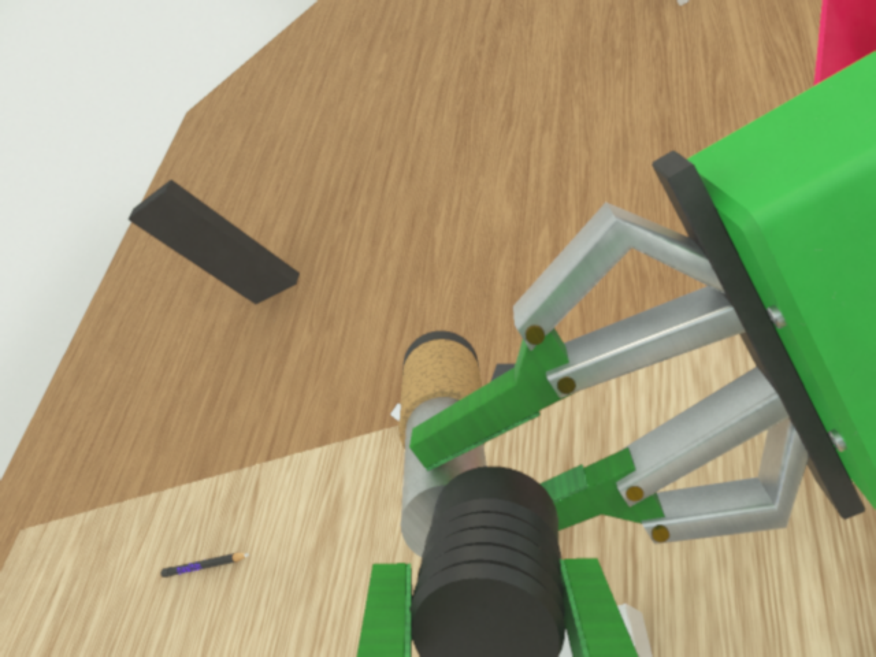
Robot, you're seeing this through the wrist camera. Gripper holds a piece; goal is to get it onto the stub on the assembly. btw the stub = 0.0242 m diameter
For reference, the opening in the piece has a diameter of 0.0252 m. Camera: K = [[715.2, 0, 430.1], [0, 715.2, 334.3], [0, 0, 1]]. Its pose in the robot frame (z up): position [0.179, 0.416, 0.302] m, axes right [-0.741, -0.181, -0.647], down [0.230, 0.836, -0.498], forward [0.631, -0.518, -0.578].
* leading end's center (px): (495,519)
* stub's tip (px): (447,525)
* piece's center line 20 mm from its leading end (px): (490,571)
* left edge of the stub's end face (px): (400,529)
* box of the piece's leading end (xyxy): [434, 465, 558, 569]
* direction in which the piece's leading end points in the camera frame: [0.14, -0.35, 0.93]
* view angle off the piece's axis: 35°
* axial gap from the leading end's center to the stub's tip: 2.3 mm
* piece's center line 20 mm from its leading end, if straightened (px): (503,572)
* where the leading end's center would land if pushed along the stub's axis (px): (494,513)
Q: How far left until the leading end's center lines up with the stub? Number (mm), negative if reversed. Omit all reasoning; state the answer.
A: 12.1
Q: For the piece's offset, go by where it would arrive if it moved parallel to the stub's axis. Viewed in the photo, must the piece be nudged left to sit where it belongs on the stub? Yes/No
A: Yes
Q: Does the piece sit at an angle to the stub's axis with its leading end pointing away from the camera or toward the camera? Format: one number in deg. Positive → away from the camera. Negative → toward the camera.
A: 1
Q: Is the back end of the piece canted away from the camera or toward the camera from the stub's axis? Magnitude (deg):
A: 1° toward
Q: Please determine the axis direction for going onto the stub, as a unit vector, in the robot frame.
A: [0.51, -0.78, -0.36]
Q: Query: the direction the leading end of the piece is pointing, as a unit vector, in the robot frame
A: [0.40, -0.79, -0.45]
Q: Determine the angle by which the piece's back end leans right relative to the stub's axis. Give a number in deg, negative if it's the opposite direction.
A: -8
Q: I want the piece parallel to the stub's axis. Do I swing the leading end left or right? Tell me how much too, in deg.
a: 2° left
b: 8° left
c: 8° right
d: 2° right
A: b
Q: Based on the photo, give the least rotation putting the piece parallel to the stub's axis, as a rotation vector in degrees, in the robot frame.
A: [-4, -5, 5]
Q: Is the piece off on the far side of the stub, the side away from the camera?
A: No
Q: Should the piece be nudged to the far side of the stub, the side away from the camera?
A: Yes
